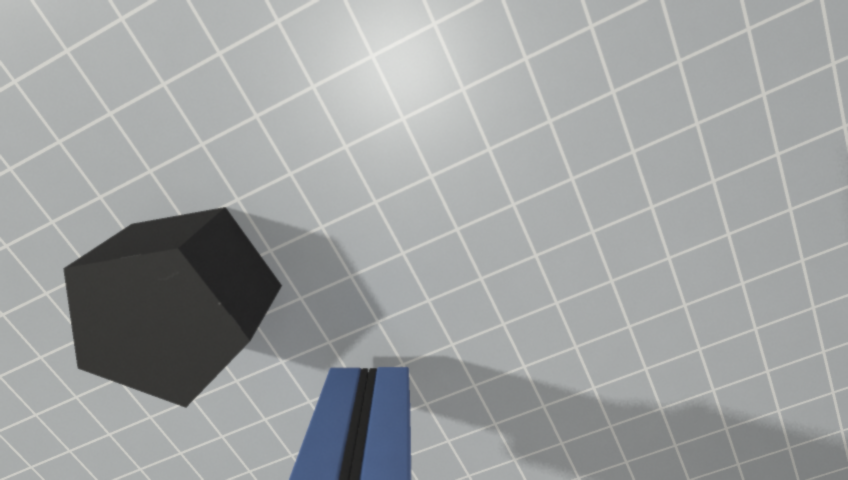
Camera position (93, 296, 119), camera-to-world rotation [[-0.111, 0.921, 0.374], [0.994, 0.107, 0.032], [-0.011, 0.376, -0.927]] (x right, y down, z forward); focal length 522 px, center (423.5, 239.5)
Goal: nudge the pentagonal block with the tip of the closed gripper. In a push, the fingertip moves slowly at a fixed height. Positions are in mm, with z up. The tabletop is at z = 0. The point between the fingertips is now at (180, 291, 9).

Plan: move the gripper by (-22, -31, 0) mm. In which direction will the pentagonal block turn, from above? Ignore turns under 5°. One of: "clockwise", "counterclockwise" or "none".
counterclockwise
